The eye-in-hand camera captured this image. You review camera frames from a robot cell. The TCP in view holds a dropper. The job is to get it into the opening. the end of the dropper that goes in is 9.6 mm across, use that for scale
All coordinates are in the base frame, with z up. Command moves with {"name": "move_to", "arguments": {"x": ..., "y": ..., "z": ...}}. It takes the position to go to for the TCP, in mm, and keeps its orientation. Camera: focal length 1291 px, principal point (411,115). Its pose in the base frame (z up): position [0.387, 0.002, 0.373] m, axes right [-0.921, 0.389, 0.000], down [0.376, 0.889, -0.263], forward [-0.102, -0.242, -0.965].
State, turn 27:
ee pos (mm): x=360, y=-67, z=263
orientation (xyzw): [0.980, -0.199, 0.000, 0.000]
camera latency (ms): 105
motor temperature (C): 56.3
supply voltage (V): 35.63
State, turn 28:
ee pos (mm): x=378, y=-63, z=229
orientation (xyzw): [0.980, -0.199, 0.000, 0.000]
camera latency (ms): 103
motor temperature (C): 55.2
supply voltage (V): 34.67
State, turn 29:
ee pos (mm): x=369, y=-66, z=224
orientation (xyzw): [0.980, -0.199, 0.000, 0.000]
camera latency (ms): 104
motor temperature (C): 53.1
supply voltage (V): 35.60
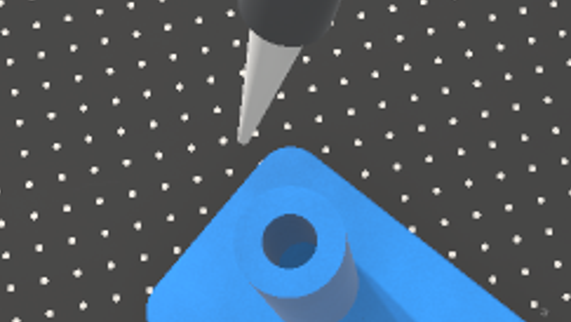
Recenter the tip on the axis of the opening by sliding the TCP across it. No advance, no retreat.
{"name": "move_to", "arguments": {"x": 370, "y": -63, "z": 224}}
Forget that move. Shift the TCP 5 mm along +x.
{"name": "move_to", "arguments": {"x": 374, "y": -66, "z": 224}}
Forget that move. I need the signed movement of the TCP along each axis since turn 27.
x=9, y=1, z=-39
